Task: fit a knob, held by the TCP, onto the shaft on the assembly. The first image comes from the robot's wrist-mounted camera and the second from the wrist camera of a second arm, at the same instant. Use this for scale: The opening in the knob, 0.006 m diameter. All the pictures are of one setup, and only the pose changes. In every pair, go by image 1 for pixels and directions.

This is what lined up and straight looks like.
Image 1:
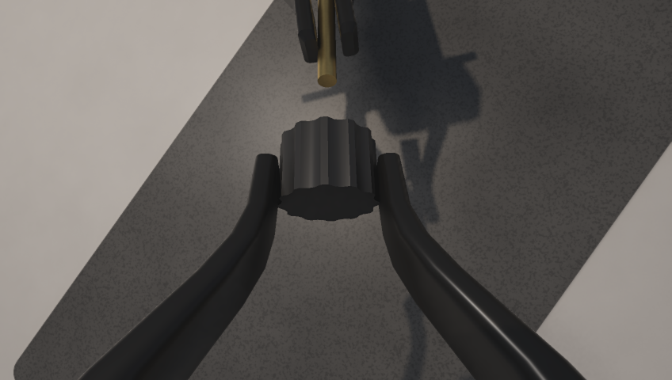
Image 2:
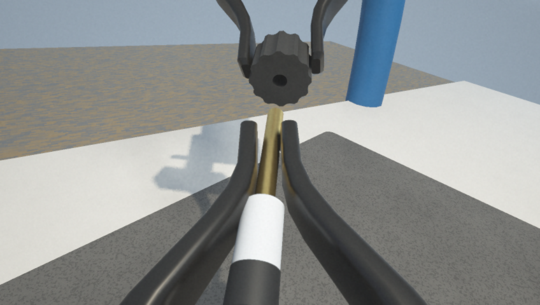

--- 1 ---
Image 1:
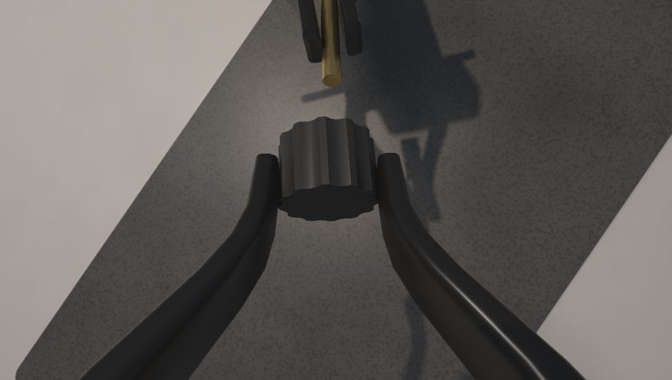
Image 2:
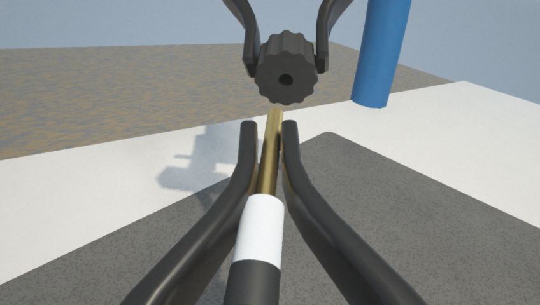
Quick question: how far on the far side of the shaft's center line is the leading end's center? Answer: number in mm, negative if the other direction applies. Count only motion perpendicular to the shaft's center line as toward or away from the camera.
-0.1
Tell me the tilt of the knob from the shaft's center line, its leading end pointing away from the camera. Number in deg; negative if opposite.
0.1
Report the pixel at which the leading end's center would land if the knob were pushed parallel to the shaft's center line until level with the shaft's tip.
[324, 80]

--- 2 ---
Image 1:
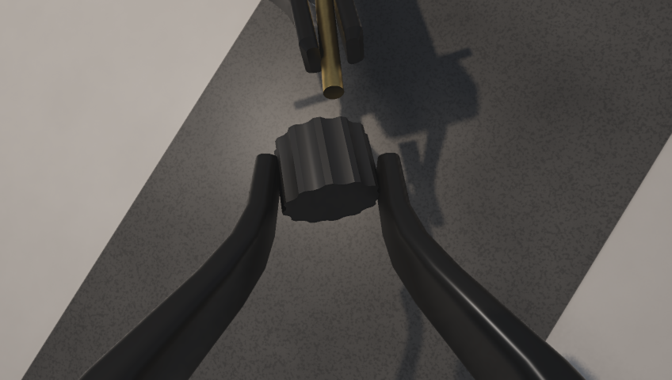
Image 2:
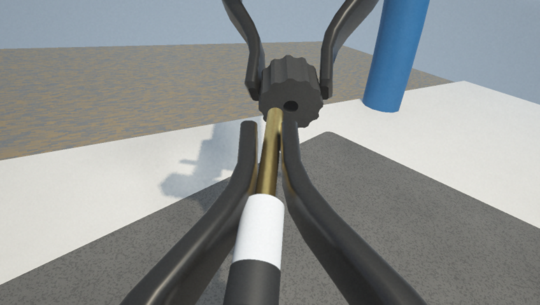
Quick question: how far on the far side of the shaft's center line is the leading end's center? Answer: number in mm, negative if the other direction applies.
6.0
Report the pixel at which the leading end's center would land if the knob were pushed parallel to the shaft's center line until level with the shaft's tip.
[318, 107]

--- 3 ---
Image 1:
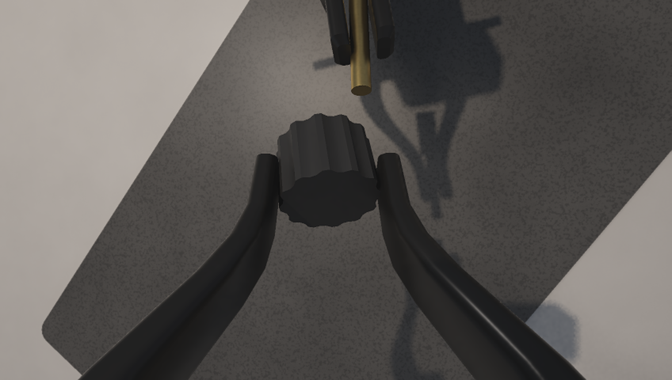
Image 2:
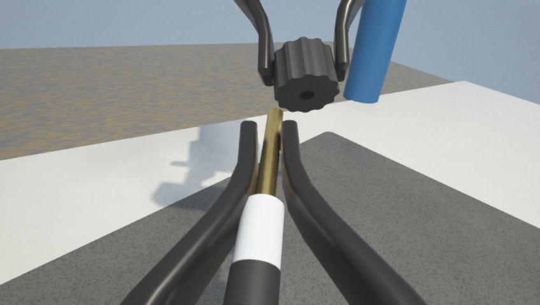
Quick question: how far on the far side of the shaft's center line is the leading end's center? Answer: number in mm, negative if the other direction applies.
3.1
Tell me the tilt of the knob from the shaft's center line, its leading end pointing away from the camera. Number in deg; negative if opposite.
20.0
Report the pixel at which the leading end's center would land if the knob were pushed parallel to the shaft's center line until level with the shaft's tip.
[322, 97]
